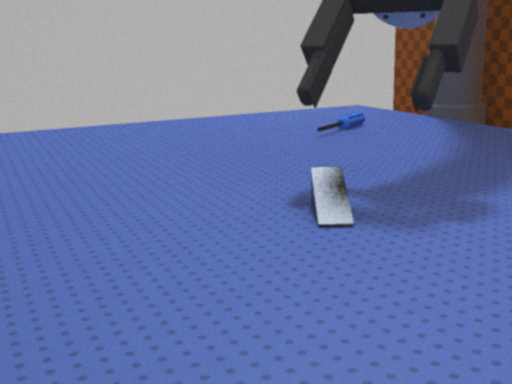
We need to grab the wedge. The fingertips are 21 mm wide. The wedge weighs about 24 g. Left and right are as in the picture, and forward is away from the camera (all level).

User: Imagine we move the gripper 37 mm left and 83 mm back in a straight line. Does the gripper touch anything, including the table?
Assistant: No.
